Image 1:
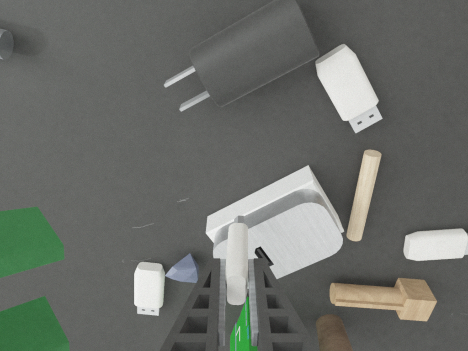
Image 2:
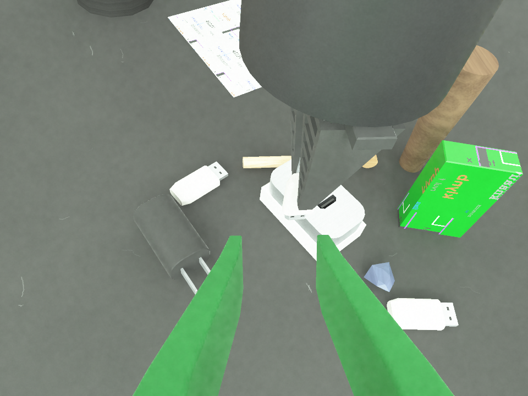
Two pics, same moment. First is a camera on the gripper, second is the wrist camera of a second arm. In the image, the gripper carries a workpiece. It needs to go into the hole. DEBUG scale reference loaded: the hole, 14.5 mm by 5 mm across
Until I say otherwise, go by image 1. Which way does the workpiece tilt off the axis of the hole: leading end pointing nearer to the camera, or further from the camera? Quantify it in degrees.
further, 2 deg
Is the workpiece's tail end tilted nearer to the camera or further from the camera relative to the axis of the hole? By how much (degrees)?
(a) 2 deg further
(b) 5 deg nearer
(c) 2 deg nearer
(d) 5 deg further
c
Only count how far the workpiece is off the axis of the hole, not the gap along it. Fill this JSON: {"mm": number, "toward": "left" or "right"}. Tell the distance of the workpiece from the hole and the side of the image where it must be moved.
{"mm": 11.3, "toward": "right"}
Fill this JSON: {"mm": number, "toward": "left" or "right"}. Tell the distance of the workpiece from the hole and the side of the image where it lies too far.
{"mm": 11.3, "toward": "left"}
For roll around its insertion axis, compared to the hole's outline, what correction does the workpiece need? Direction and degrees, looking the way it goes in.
Counterclockwise 32°
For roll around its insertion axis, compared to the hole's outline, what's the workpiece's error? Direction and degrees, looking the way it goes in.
Clockwise 32°
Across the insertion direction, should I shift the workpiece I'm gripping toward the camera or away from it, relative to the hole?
I should shift it away from the camera.
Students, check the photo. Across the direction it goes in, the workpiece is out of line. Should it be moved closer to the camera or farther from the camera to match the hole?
Farther
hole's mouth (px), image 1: (263, 257)
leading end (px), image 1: (238, 227)
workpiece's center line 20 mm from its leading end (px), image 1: (237, 254)
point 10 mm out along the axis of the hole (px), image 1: (264, 271)
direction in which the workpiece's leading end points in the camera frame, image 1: [0.04, -0.46, 0.89]
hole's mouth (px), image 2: (327, 202)
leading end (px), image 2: (295, 216)
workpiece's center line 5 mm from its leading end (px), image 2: (296, 212)
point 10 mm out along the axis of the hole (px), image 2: (331, 193)
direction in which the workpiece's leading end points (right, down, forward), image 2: [-0.06, 0.53, 0.85]
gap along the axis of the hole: 6.6 mm
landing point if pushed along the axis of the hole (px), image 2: (294, 222)
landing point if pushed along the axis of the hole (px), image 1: (238, 219)
